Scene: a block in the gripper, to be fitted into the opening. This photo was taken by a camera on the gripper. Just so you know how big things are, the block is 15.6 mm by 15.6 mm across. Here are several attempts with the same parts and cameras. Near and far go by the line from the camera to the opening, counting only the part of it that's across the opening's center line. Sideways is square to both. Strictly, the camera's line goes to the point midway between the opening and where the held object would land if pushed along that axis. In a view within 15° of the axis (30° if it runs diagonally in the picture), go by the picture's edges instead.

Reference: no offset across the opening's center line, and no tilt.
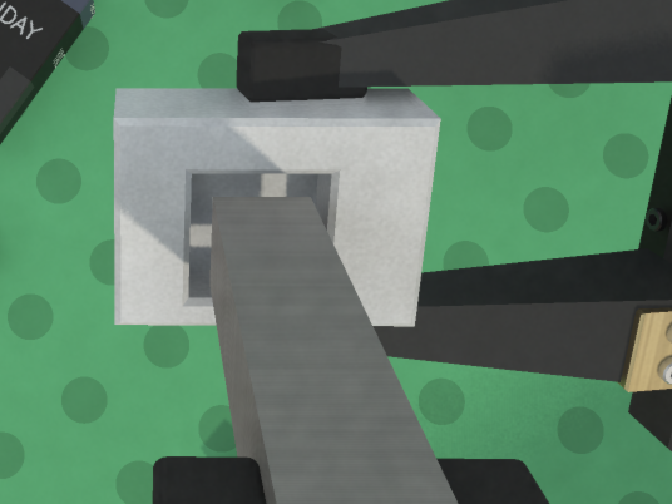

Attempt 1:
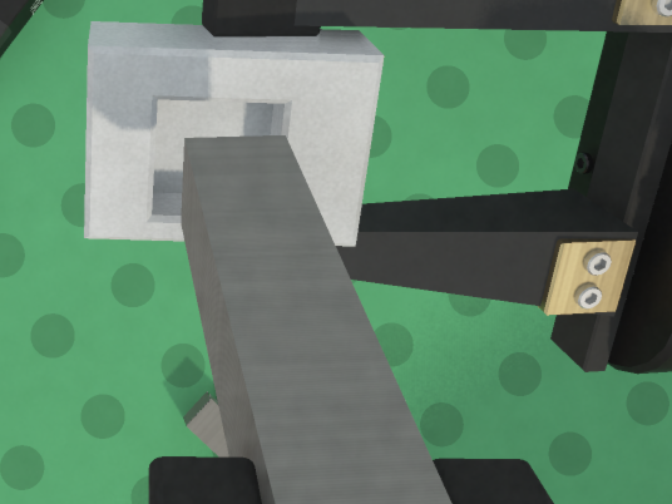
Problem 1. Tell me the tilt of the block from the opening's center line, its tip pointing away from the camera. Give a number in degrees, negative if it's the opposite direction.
-9
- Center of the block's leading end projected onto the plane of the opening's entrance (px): x=219, y=136

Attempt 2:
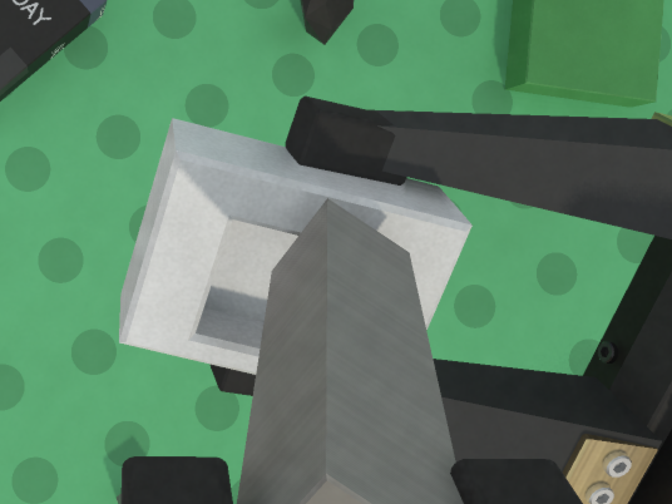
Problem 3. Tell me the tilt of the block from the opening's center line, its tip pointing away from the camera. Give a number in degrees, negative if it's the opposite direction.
7
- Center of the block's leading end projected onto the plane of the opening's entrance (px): x=334, y=250

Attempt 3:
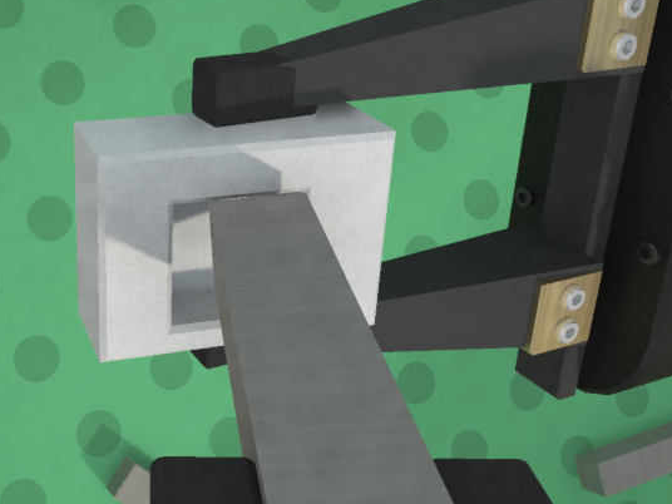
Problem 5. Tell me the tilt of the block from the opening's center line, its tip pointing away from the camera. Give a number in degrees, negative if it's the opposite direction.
10
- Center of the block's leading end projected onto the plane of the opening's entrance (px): x=253, y=234

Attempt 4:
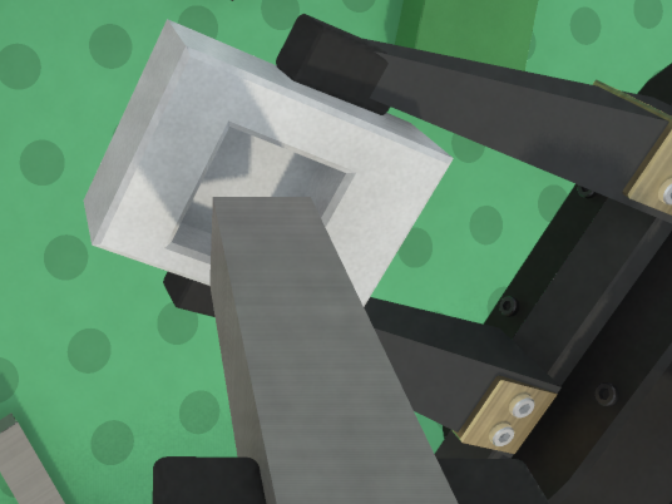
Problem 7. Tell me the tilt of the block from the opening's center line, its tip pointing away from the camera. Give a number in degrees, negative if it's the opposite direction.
6
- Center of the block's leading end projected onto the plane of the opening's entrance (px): x=250, y=225
